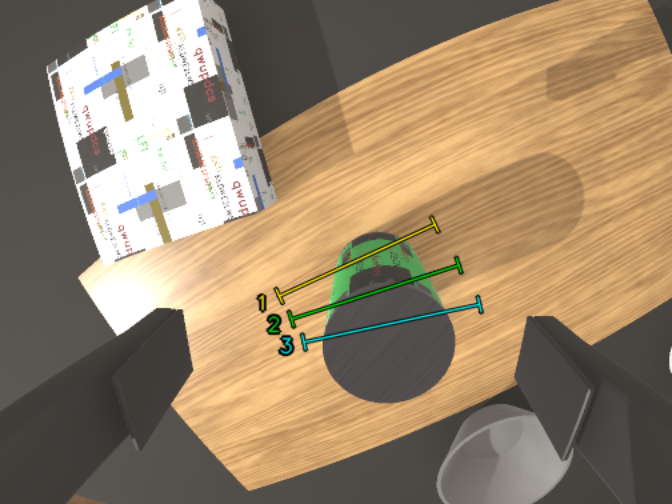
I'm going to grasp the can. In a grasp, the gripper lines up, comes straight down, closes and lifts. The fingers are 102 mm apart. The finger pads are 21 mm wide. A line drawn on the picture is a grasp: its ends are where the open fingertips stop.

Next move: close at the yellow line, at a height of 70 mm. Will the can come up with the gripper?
No
